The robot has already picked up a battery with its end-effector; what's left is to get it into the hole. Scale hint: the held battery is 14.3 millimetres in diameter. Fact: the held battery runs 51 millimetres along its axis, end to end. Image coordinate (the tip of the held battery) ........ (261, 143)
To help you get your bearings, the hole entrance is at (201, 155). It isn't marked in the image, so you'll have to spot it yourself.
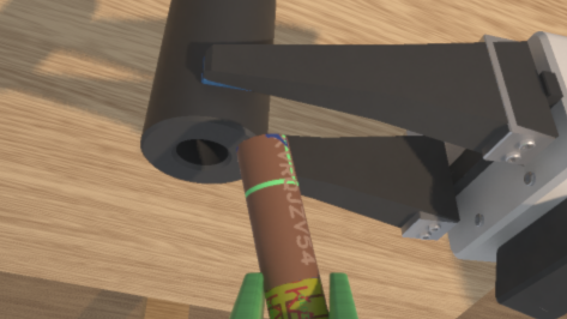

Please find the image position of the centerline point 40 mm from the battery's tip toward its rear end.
(294, 292)
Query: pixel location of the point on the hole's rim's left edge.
(175, 153)
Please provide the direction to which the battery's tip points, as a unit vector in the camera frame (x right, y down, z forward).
[-0.24, -0.87, 0.43]
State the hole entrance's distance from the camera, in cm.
20.3 cm
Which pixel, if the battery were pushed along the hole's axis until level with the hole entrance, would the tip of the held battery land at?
(264, 106)
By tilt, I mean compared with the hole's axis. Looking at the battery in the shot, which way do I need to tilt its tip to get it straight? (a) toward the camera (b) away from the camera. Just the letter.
b
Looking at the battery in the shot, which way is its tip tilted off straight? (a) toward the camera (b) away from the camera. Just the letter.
a
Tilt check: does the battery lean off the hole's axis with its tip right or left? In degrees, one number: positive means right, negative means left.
-16
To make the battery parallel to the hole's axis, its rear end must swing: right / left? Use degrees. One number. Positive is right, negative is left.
-16
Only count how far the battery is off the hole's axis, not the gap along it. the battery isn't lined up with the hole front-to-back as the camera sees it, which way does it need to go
back, away from the camera
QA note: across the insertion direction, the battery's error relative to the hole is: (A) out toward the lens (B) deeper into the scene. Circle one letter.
A
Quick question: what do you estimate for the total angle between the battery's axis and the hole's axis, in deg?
19 degrees
